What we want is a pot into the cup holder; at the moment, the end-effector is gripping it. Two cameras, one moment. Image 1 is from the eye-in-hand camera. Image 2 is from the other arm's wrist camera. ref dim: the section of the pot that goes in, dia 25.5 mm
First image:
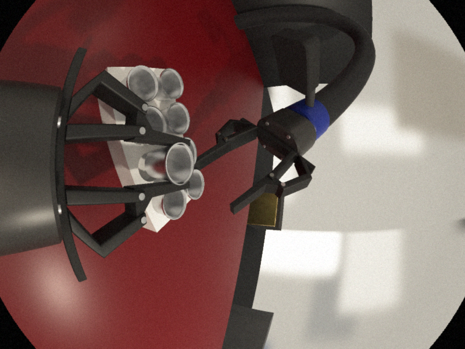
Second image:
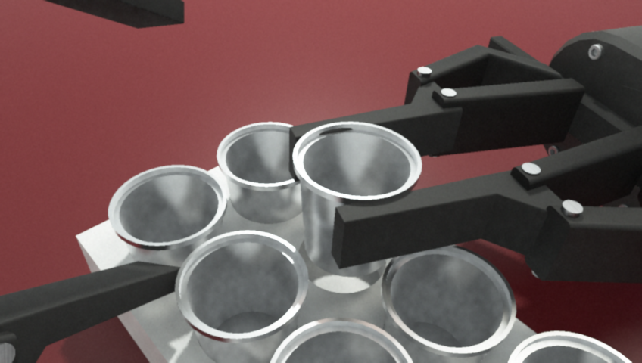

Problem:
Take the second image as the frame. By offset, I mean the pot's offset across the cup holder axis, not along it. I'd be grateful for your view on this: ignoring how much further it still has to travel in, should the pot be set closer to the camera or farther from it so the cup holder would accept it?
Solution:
farther
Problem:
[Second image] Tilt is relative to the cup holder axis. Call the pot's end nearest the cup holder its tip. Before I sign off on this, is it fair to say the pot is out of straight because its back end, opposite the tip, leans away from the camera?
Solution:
Yes
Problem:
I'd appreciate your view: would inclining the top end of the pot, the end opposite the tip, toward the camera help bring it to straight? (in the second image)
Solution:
Yes
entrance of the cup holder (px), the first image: [150, 166]
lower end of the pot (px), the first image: [155, 163]
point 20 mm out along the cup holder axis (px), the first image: [163, 166]
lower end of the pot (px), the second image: [347, 243]
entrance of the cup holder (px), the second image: [342, 256]
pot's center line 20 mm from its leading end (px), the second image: [353, 193]
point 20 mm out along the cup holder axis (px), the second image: [346, 211]
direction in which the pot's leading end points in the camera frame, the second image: [-0.05, 0.77, 0.63]
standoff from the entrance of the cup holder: 9 mm
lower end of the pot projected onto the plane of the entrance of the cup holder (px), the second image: [345, 262]
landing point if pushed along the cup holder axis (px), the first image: [150, 164]
